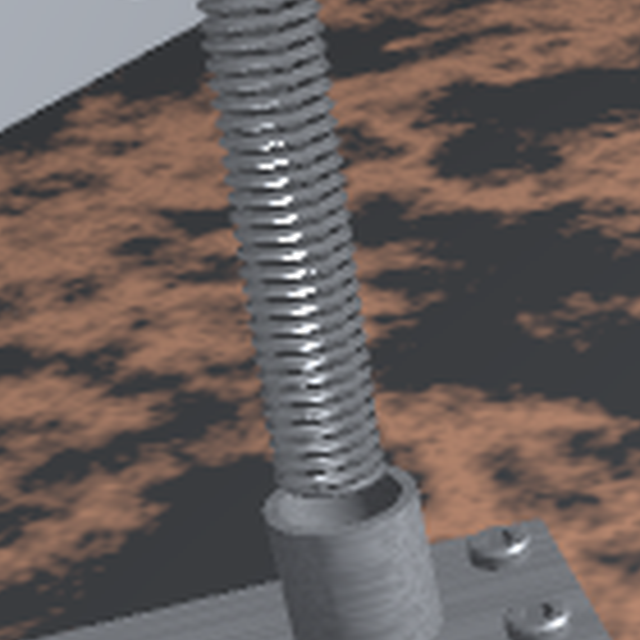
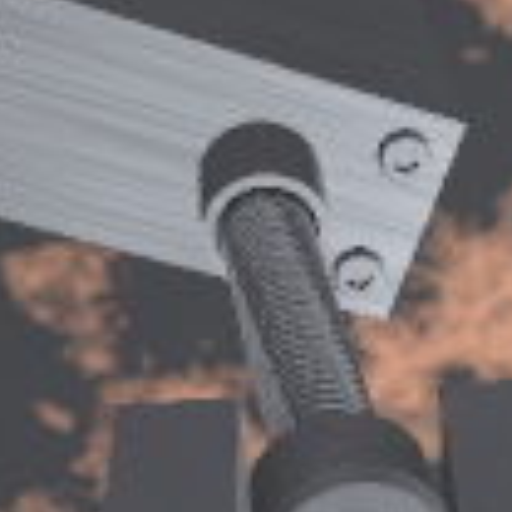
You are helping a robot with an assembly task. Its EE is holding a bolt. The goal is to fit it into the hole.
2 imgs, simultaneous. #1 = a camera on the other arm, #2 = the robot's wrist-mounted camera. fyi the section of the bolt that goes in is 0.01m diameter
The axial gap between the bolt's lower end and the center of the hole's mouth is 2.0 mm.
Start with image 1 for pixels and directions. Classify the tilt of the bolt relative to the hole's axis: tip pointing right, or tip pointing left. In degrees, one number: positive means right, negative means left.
-3
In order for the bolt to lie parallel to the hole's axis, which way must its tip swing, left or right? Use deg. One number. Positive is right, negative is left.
3
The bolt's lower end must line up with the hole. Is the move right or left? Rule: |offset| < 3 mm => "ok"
ok
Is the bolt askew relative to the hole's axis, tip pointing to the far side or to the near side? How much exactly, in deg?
2° to the near side
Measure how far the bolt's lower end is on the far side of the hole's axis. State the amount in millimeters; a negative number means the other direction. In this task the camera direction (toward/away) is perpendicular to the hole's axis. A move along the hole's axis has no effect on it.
0.8
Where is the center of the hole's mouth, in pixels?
(340, 498)
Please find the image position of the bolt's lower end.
(330, 476)
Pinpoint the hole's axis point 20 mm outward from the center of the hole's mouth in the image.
(295, 293)
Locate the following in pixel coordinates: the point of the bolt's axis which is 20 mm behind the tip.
(298, 264)
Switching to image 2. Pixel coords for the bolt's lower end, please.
(266, 234)
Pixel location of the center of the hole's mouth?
(266, 233)
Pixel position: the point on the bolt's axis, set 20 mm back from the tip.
(293, 327)
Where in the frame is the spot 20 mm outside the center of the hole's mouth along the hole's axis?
(278, 327)
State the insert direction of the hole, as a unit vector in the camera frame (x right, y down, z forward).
[-0.15, -0.54, 0.83]
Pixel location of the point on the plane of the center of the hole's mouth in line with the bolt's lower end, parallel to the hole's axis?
(265, 226)
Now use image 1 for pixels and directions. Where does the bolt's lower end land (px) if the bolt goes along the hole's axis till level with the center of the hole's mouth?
(334, 495)
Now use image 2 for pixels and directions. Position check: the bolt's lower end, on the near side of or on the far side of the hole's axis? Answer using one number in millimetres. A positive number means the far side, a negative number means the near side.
-0.9
